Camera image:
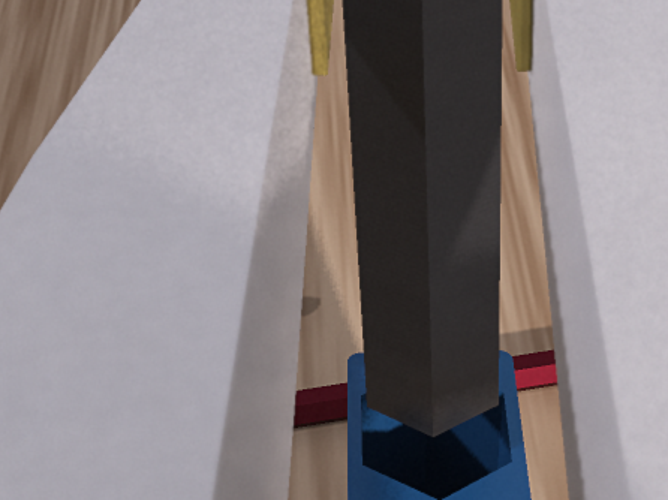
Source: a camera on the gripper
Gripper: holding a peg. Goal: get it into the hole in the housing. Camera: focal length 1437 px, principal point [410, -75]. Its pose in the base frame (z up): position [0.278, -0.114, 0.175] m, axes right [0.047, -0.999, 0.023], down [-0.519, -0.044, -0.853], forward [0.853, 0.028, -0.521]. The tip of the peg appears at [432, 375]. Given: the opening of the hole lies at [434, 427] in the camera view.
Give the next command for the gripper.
Tilt the peg's upper end 3° to the right, pivoting on its leading end. Roll it 2° anticlockwise, as seen from its upper end. Then push it straight in.
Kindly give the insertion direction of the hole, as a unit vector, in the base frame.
[0.00, 0.00, -1.00]
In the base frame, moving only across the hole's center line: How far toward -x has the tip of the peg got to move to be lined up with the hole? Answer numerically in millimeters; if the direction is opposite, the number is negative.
+0.6
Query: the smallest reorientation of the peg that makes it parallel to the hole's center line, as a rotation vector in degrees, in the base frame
[3, 0, 0]
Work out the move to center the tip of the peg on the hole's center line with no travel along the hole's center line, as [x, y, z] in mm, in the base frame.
[-0.6, -0.5, 0.0]
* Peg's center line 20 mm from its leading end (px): [428, 222]
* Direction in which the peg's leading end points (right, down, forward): [0.03, 0.85, 0.52]
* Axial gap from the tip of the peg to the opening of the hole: 6.7 mm
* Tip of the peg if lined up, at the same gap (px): [437, 380]
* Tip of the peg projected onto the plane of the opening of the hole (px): [430, 422]
